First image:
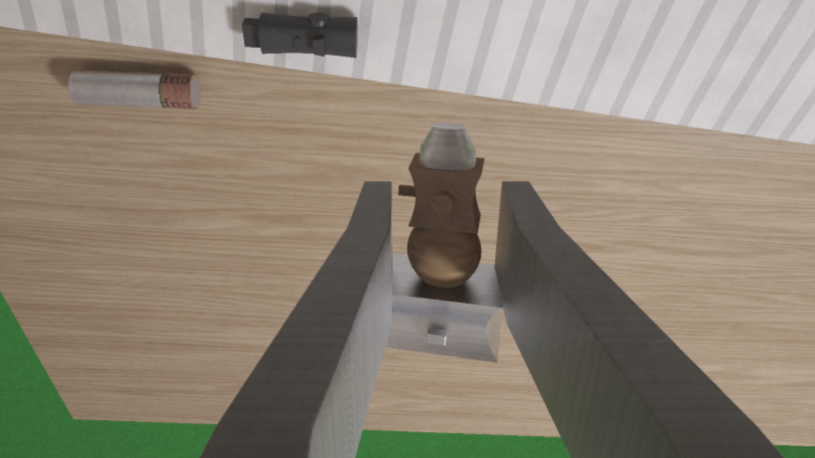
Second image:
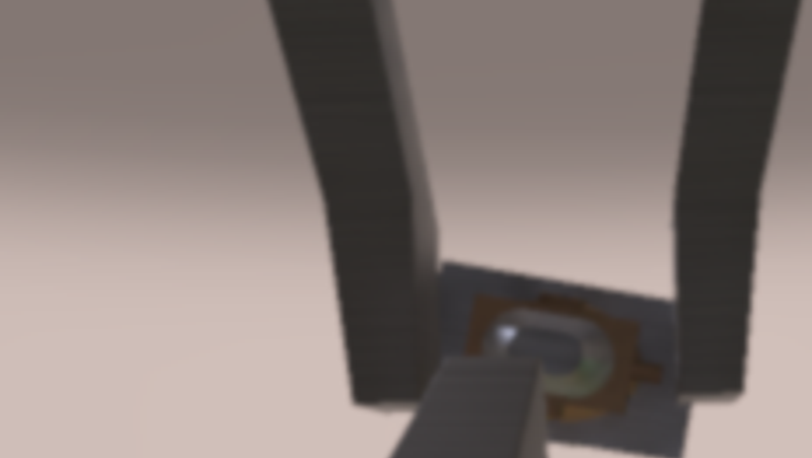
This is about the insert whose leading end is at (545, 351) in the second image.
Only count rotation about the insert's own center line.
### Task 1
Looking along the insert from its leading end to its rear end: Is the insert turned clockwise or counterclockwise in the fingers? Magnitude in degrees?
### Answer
clockwise, 12°
